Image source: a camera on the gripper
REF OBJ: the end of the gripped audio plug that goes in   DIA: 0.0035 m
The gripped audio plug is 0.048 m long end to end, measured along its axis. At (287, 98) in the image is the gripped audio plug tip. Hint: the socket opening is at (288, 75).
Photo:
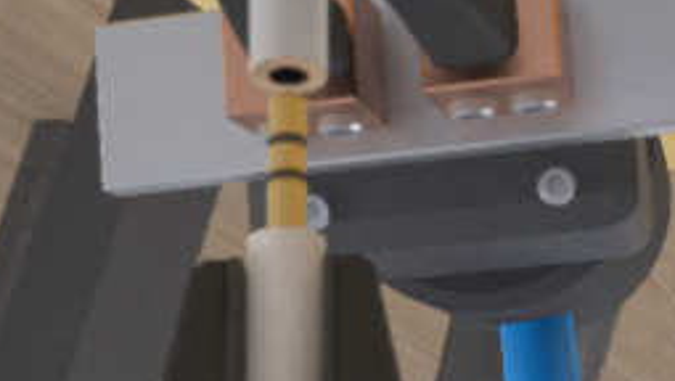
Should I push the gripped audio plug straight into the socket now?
Yes. It's lined up and straight, so push it straight in.
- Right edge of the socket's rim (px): (309, 76)
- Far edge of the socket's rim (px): (288, 85)
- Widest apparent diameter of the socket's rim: 43 px
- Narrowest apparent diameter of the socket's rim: 20 px
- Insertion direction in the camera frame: [-0.04, -0.95, 0.32]
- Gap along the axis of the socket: 2.4 mm
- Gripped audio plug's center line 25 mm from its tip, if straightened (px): (286, 360)
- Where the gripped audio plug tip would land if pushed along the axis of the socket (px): (287, 75)
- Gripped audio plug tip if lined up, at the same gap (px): (288, 99)
